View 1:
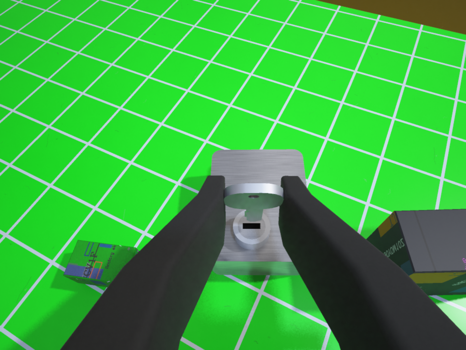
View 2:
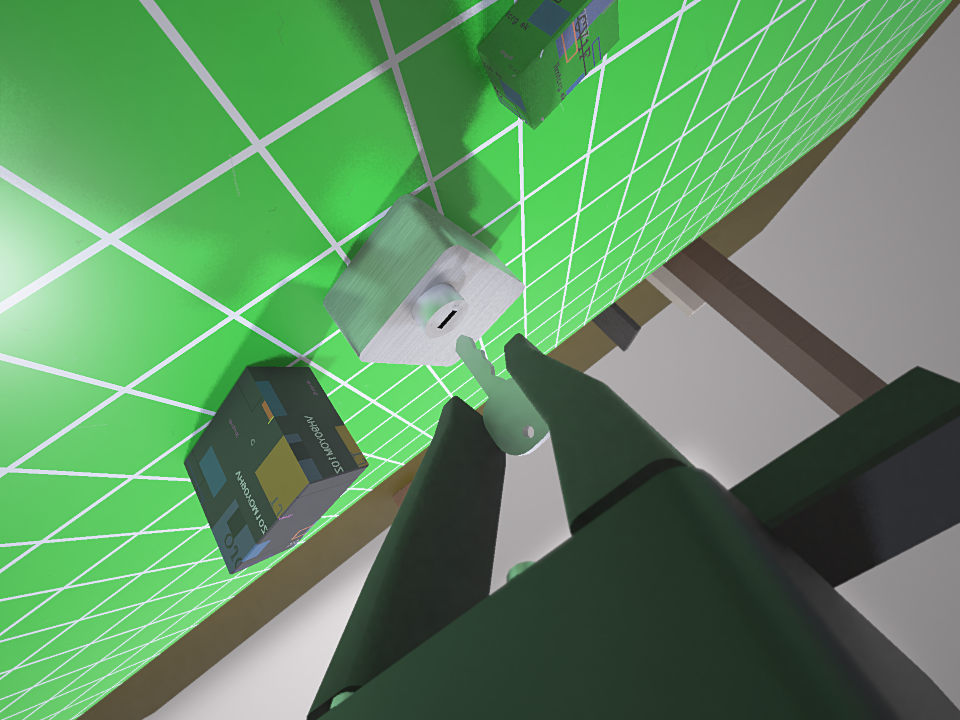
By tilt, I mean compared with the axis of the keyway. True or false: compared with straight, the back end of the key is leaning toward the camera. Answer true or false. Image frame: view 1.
true
